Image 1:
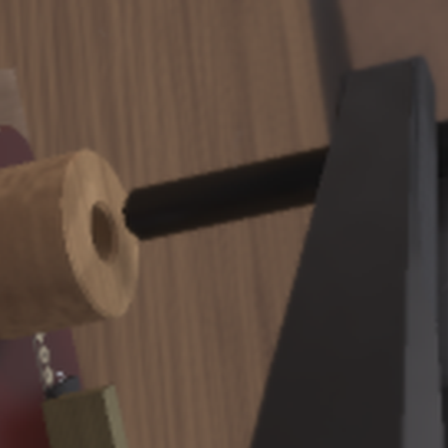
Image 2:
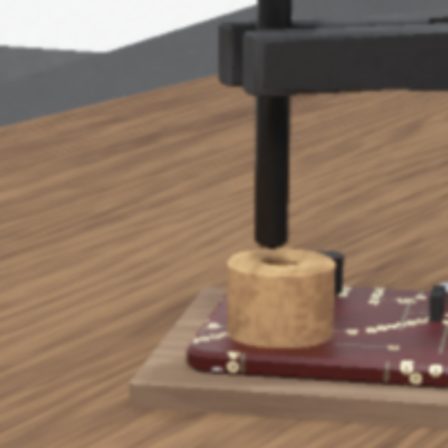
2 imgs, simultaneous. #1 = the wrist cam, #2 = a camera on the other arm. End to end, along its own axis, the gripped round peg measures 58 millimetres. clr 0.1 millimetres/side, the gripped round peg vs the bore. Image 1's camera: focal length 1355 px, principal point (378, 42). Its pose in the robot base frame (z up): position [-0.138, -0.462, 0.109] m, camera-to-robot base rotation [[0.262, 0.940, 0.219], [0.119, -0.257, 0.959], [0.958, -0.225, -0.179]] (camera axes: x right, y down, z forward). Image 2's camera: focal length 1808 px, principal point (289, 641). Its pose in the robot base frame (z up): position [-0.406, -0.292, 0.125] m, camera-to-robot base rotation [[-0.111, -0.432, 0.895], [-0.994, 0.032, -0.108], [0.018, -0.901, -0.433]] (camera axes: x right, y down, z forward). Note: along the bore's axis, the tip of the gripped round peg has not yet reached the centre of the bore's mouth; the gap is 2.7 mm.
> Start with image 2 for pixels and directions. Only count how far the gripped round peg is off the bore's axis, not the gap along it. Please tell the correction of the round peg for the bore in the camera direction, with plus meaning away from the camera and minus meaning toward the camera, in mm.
+0.8 mm
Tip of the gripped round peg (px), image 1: (130, 216)
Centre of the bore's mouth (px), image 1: (104, 232)
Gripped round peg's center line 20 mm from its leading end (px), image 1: (299, 179)
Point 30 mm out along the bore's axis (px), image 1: (362, 176)
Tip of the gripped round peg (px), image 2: (271, 246)
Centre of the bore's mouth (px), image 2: (281, 260)
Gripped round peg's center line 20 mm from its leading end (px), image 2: (272, 129)
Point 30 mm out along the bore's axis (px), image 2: (284, 83)
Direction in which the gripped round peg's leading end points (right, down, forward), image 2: [-0.02, 0.90, 0.43]
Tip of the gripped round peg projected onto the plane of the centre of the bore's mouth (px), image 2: (270, 261)
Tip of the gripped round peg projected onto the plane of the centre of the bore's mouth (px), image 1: (108, 221)
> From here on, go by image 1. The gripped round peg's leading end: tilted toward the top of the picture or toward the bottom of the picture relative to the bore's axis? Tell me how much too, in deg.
0 degrees
